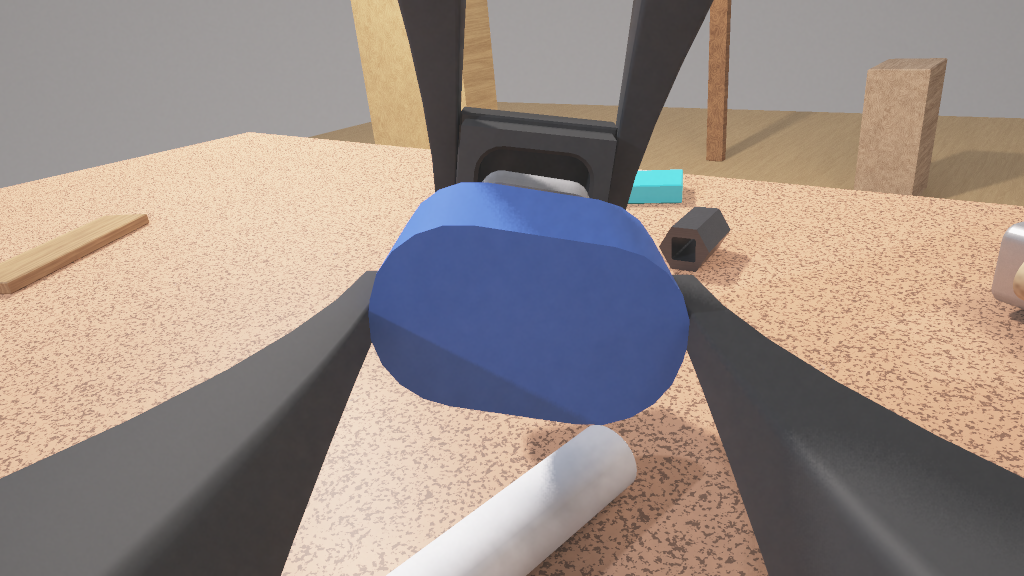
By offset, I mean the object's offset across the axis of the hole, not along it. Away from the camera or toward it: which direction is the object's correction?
Toward the camera.
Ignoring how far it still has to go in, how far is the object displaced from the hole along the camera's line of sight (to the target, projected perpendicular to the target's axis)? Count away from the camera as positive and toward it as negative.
+2.1 mm
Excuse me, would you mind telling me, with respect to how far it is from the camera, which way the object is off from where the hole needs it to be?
Too far from the camera
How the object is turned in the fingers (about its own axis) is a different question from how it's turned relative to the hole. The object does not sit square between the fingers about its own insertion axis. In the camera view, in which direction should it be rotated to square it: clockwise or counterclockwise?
Counterclockwise
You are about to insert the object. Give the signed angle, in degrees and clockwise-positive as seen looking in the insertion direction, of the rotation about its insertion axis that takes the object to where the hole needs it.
-3°
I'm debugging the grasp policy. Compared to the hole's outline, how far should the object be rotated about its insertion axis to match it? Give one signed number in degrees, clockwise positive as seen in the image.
-3°
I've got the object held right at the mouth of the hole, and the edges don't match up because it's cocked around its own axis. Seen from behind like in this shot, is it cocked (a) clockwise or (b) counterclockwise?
a
